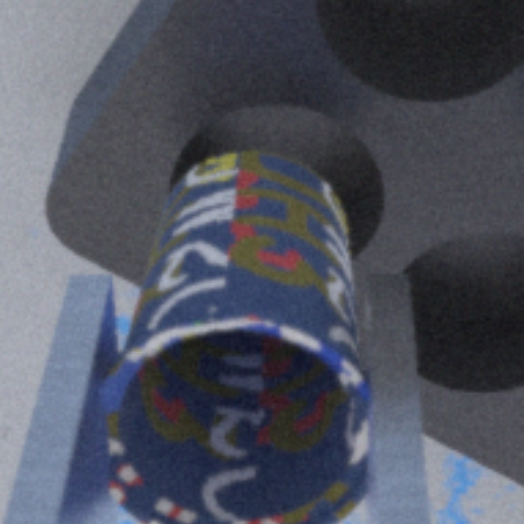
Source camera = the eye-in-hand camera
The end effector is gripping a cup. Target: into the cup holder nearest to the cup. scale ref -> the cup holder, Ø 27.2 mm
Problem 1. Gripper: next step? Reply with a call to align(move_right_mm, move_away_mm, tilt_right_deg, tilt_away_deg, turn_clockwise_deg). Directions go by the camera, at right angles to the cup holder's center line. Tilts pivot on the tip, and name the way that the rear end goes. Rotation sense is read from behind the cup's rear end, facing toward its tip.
align(2.6, 2.4, 0, 5, 0)

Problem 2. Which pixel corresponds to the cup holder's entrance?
[277, 198]

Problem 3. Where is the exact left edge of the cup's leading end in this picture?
[160, 228]

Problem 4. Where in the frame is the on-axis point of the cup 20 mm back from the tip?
[245, 328]

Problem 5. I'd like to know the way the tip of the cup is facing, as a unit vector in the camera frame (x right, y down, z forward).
[0.00, -0.53, 0.85]

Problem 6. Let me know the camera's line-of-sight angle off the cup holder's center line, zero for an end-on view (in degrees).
33.8

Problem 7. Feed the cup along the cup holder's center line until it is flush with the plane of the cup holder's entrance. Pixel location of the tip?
[257, 181]

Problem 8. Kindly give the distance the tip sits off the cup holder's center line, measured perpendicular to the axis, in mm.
4

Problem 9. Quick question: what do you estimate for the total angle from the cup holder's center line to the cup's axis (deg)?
4.7
